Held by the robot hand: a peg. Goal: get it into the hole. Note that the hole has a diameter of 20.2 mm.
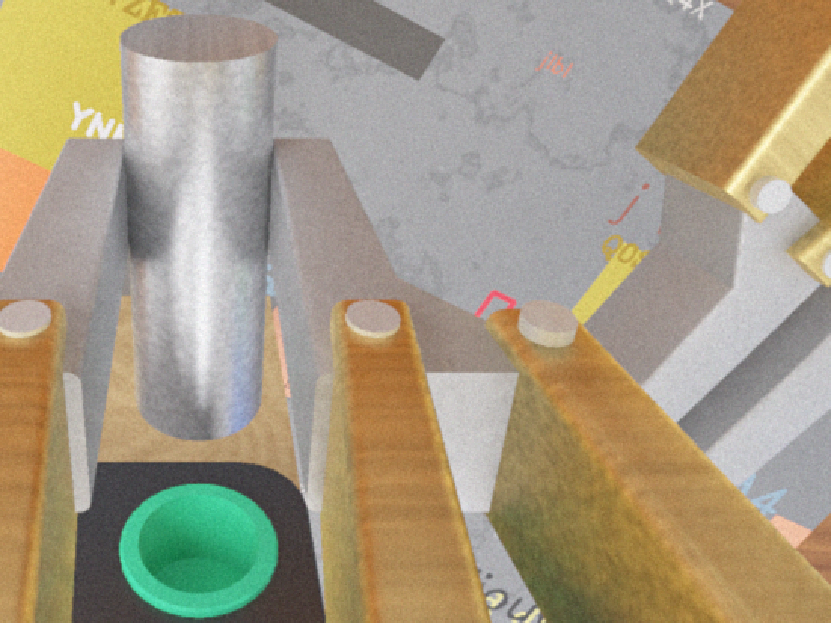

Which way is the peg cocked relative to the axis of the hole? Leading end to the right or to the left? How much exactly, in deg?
0°
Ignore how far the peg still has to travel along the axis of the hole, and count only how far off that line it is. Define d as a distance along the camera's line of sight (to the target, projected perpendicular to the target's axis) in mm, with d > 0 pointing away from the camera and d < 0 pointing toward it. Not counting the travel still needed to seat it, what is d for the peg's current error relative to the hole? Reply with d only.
2
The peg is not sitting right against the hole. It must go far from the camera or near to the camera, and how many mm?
Near to the camera, by 2 mm.
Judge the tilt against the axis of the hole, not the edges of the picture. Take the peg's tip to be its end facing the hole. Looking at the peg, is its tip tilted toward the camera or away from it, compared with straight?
away
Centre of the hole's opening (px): (198, 540)
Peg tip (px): (198, 392)
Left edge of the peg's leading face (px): (135, 392)
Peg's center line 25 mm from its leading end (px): (198, 258)
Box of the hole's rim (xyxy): [138, 495, 259, 593]
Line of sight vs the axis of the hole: 43°
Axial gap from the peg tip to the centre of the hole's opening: 28 mm
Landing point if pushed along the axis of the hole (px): (198, 533)
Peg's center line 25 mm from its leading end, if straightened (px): (198, 250)
